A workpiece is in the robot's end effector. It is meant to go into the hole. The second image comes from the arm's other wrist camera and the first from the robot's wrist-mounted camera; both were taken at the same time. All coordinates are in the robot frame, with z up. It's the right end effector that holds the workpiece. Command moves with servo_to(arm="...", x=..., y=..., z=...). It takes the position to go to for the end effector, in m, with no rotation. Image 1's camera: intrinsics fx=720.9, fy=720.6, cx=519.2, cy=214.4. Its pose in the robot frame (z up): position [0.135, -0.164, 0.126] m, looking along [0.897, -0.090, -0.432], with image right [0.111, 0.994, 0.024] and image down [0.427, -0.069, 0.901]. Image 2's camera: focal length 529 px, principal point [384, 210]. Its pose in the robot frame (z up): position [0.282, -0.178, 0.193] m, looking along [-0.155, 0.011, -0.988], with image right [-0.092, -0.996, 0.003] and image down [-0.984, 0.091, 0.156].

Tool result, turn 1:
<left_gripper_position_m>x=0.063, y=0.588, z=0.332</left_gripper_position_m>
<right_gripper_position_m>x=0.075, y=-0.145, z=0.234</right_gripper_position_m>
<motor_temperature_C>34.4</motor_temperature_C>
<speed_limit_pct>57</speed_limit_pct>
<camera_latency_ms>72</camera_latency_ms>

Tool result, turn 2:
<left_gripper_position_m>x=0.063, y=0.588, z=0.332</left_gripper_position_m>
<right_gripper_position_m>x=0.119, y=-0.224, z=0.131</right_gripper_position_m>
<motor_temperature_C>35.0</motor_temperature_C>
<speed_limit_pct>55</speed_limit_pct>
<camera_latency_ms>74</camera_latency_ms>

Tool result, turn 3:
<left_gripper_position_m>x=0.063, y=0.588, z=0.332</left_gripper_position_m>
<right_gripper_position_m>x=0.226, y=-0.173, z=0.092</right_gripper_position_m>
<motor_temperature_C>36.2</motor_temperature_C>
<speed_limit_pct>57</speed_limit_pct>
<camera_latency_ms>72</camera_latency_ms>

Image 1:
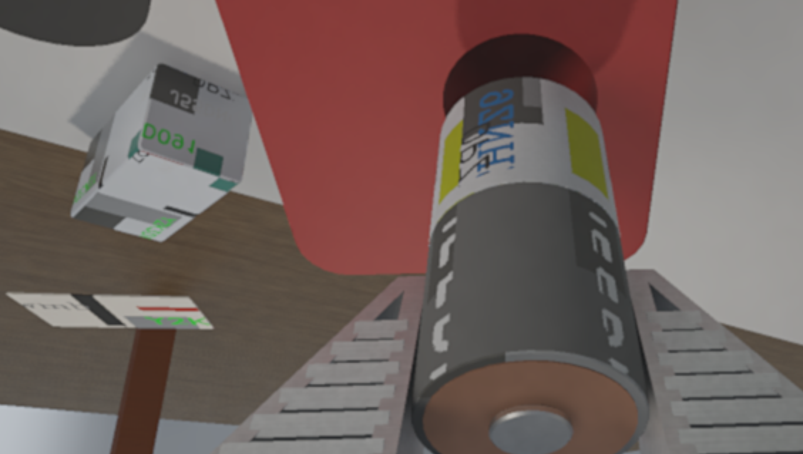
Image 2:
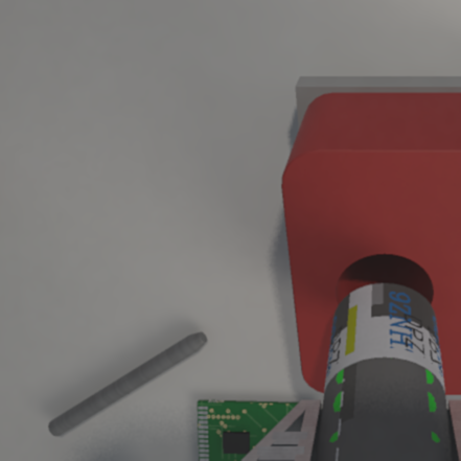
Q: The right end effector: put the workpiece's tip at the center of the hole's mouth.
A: servo_to(arm="right", x=0.230, y=-0.173, z=0.081)

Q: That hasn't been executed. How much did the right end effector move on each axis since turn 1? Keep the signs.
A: x=0.151, y=-0.028, z=-0.142

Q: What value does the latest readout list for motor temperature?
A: 36.2 C
